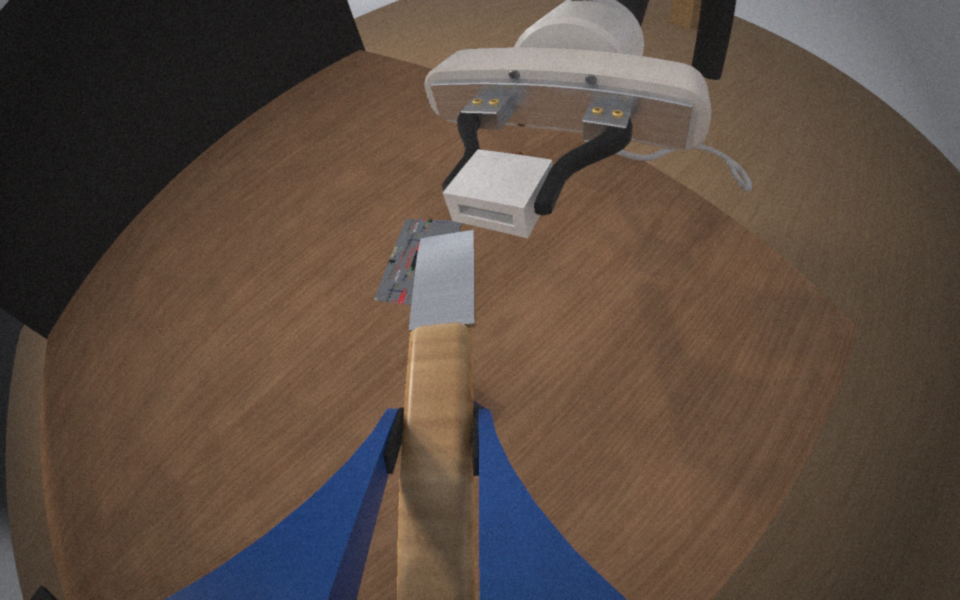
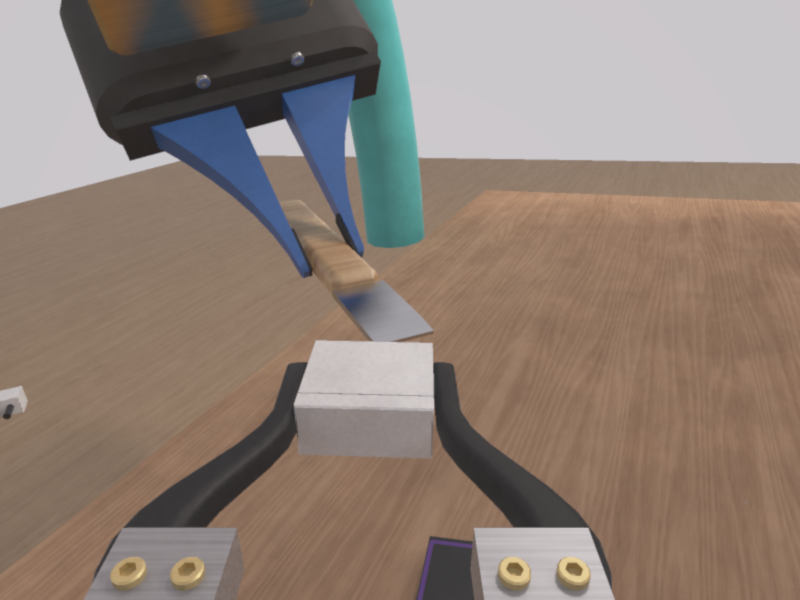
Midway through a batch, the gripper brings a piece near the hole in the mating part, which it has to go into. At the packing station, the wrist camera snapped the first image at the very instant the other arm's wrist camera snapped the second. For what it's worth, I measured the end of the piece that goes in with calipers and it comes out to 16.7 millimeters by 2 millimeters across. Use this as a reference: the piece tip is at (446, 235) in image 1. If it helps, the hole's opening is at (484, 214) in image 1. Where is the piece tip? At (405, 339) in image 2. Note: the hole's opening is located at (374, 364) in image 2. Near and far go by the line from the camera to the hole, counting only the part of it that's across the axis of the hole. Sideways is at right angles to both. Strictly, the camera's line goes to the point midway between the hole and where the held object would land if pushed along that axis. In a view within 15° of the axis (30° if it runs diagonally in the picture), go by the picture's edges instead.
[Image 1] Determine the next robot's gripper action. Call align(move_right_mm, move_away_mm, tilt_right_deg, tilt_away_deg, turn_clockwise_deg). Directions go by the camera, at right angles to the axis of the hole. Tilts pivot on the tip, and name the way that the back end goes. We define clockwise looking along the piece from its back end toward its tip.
align(6.0, -3.7, -22, 18, 0)
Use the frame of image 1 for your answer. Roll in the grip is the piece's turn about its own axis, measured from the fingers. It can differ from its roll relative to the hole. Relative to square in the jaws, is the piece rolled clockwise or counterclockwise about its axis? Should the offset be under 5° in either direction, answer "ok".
counterclockwise
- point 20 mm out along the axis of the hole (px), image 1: (453, 263)
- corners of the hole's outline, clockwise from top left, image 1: (457, 204), (511, 215), (513, 225), (460, 214)
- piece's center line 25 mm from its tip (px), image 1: (443, 304)
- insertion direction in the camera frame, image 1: [0.45, -0.79, 0.42]
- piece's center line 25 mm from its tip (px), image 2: (367, 298)
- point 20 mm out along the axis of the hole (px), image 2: (380, 323)
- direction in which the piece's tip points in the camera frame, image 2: [0.44, 0.42, -0.80]
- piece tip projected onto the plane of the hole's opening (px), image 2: (404, 363)
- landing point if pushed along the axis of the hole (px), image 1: (464, 209)
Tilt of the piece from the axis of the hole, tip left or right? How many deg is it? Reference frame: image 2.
28° right
